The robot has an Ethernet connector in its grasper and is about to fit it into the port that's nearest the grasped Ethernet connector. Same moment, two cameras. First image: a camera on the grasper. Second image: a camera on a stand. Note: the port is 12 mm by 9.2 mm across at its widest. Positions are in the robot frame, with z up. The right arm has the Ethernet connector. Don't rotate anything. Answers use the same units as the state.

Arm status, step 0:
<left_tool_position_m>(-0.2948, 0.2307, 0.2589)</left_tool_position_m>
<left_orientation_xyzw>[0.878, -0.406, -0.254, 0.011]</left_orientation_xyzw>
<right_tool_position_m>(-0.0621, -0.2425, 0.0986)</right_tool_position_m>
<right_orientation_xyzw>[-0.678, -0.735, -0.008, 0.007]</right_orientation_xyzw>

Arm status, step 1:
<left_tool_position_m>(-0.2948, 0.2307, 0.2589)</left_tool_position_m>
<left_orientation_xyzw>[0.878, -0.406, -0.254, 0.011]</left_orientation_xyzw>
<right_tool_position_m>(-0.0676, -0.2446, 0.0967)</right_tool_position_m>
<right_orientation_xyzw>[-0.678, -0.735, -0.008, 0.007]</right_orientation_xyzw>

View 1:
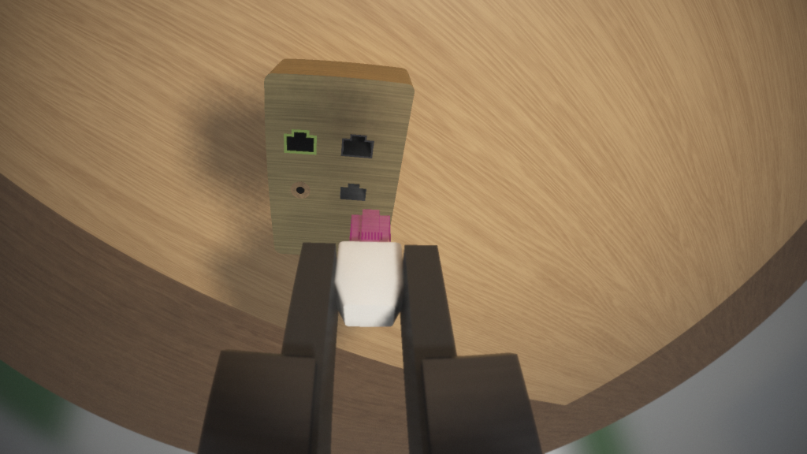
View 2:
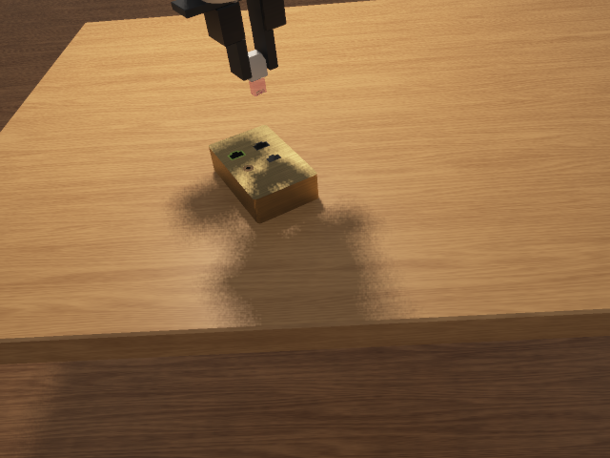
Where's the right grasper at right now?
(-0.0676, -0.2446, 0.0967)
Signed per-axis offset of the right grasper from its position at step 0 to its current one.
(-0.0055, -0.0021, -0.0019)
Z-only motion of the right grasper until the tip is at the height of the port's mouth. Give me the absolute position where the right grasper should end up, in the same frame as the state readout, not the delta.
(-0.0676, -0.2446, 0.0461)
